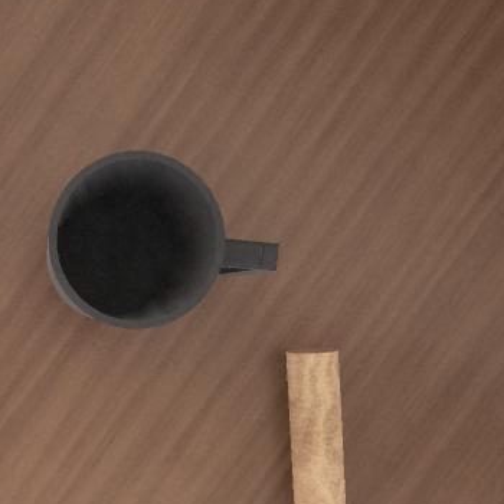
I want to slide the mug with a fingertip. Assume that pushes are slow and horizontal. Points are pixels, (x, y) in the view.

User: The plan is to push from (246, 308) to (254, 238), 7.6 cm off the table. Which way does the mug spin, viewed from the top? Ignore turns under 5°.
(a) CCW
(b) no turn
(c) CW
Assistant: a
